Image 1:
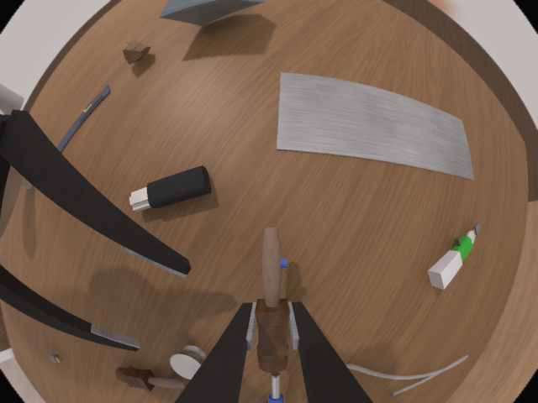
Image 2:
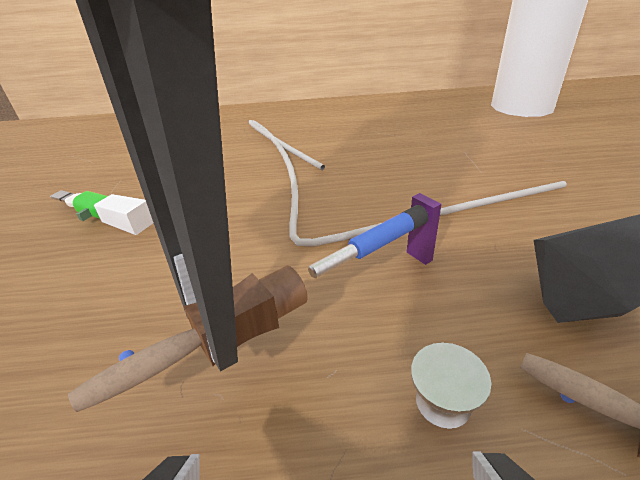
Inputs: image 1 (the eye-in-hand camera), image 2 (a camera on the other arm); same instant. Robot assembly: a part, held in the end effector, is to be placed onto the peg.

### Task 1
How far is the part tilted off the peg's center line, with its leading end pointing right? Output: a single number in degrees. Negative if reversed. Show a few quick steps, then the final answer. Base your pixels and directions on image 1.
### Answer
Leading end at (272, 364)
50 mm back along its center line: (271, 277)
If it were straight, that would be at (271, 277)
The difference has a component of 0.0 px left
At about 2.29 px/mm, that's 0.0 / 2.29 = 0.0 mm
Its back end leans asin(0.0 / 50) = 0° that way
Answer: 0
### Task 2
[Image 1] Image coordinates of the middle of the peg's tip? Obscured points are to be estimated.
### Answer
(275, 374)
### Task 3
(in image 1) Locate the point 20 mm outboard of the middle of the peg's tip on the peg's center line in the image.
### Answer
(275, 346)
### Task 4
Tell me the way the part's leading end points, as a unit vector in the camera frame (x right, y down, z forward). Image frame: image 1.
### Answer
[0.01, 0.99, -0.10]
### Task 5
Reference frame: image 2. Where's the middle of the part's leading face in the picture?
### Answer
(295, 284)
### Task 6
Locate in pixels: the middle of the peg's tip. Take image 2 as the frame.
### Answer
(311, 272)
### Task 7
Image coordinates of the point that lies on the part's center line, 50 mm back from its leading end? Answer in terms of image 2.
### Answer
(155, 359)
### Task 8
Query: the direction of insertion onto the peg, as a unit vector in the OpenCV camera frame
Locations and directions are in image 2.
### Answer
[0.79, -0.39, 0.46]
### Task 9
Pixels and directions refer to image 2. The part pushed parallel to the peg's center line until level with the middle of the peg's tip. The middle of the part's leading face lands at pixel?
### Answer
(313, 274)
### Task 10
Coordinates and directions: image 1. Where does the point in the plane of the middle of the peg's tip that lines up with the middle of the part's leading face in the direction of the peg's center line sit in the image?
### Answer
(272, 374)
